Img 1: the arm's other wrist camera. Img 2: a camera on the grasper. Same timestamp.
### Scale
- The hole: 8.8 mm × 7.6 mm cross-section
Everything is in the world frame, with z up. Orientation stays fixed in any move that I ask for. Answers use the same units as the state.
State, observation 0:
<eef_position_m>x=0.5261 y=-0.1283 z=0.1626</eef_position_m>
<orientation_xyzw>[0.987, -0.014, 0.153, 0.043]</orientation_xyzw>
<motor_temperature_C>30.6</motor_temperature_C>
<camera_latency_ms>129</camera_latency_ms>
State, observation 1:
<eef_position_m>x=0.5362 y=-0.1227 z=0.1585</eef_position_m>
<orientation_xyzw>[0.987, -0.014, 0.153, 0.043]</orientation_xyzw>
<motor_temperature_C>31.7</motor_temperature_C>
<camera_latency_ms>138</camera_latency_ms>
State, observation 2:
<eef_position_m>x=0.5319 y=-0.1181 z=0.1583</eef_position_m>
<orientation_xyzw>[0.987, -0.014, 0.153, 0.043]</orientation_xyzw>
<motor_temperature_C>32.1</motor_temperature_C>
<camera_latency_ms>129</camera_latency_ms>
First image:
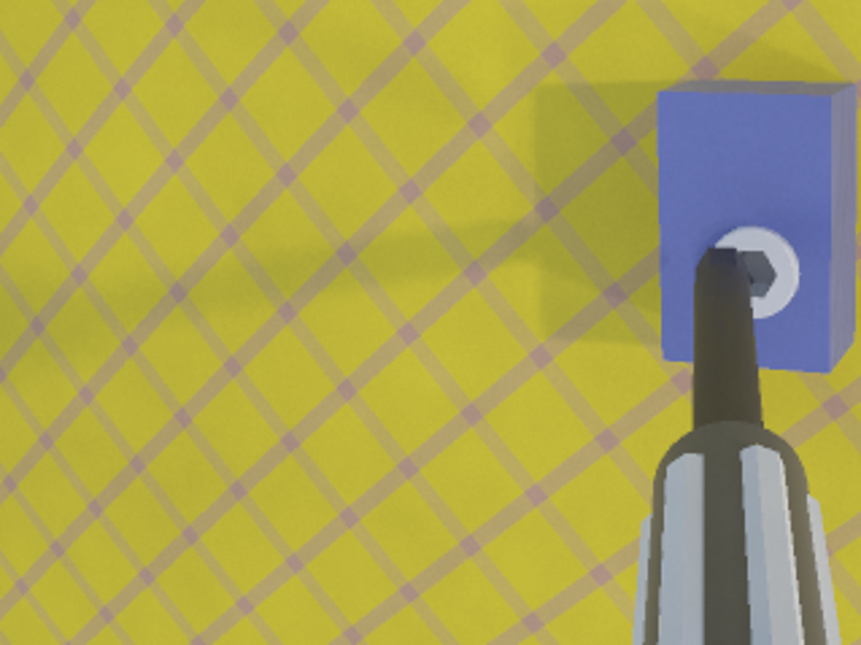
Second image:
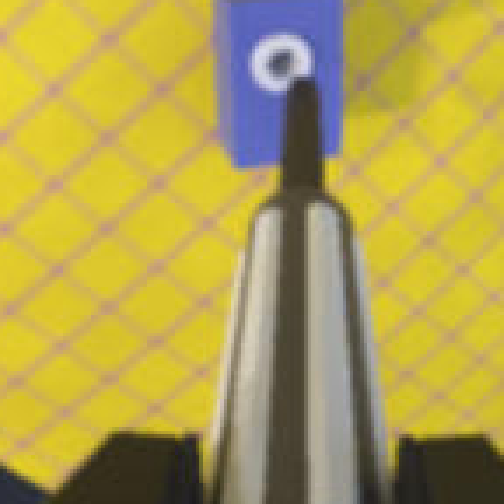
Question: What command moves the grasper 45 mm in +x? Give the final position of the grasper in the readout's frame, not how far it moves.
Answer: x=0.5769 y=-0.1181 z=0.1583

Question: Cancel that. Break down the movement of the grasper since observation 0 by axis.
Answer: x=0.0058 y=0.0102 z=-0.0043
